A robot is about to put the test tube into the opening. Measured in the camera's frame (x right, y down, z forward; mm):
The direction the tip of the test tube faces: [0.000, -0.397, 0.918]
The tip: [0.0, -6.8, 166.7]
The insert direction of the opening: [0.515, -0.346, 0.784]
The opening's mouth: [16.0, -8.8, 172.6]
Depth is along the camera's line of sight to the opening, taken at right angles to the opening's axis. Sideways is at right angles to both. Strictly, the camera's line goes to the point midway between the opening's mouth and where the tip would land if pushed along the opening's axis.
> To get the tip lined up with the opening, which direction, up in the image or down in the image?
down

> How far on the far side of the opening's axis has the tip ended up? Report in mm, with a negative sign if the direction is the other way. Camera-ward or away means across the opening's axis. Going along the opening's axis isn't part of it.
8

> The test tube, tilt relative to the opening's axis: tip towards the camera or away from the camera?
away

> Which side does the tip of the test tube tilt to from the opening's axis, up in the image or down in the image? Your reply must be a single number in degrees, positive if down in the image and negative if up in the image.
-19
